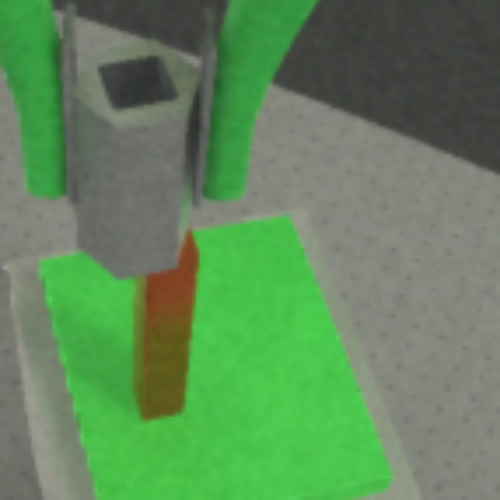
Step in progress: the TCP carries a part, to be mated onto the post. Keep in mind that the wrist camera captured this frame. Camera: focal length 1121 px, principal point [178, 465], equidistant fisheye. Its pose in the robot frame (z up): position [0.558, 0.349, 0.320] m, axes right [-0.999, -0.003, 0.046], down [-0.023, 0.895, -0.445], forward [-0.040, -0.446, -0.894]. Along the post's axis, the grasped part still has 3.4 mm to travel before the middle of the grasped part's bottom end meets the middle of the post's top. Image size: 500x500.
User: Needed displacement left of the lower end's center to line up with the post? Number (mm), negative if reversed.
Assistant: -5.8
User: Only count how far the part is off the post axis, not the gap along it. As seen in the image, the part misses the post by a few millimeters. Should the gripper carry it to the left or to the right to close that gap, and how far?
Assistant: To the right, 5.8 mm
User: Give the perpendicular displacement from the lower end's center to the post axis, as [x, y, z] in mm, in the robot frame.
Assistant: [-5.8, -1.7, 0.0]
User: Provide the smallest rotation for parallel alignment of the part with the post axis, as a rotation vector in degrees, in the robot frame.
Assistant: [0, 0, 0]
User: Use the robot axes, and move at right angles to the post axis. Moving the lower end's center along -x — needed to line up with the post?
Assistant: yes
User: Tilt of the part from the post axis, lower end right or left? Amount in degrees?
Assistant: 0 degrees
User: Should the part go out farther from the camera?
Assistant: Yes
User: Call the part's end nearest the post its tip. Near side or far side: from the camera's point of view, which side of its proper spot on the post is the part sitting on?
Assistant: Near side
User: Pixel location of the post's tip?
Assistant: [167, 241]
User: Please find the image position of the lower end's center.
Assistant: [133, 236]
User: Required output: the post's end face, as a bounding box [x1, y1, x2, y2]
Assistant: [134, 216, 201, 268]
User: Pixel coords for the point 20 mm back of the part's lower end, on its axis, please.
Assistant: [135, 158]
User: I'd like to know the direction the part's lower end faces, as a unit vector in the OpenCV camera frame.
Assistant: [-0.05, 0.45, 0.89]
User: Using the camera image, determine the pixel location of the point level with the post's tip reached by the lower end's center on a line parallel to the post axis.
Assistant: [133, 248]
